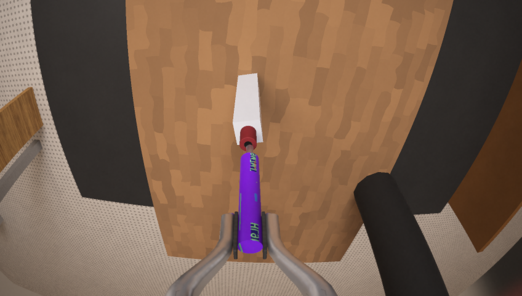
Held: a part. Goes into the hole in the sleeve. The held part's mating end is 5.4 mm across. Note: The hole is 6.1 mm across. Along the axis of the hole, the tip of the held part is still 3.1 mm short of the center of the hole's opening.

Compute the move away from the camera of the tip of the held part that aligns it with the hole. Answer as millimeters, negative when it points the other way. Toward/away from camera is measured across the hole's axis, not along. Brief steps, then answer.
Tip at x=249, y=147, hole at x=248, y=144
Gap along the axis ≈ 3.1 mm
Pushed straight in, it lands at x=249, y=145
Its miss has a component of 0.2 px away from the camera
Scale that way ≈ 1.05 px/mm
Offset = 0.2 / 1.05 = 0.2 mm
So: -0.2

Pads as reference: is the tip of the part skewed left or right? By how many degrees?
0 degrees

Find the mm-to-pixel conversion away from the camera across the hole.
1.0

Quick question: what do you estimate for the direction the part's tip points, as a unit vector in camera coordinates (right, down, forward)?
[-0.03, -0.59, 0.81]

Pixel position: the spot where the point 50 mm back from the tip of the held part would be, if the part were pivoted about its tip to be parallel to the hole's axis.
x=249, y=194
